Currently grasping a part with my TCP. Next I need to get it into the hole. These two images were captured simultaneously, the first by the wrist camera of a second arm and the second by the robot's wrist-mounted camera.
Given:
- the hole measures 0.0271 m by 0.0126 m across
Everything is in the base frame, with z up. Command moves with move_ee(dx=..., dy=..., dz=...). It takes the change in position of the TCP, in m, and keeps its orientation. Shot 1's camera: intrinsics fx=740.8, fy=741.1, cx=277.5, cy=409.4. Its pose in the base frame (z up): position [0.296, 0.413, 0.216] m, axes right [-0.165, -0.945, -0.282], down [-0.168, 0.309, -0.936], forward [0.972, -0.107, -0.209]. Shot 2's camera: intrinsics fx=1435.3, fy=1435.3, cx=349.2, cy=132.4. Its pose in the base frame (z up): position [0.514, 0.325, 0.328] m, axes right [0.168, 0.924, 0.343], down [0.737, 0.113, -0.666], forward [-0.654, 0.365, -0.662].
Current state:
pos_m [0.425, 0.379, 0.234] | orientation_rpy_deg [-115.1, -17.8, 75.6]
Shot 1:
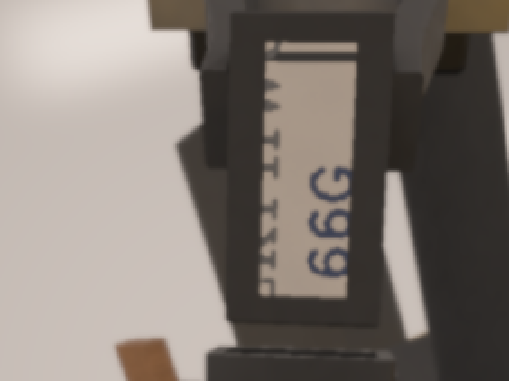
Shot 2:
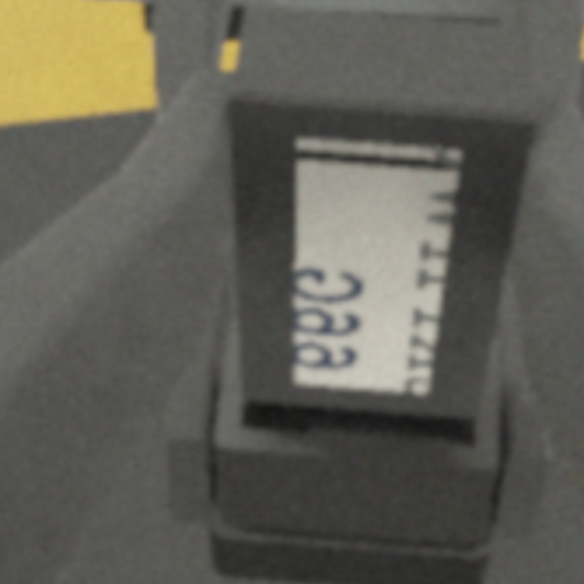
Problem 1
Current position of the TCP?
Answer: [0.425, 0.379, 0.234]
